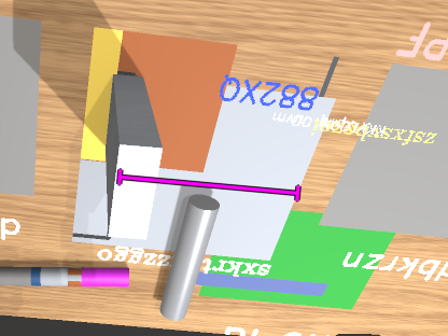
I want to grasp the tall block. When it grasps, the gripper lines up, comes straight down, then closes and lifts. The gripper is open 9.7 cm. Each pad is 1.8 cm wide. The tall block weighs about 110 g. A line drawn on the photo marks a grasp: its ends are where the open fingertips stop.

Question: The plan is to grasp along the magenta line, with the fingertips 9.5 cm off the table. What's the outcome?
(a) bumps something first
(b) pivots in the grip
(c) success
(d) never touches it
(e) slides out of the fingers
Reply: a
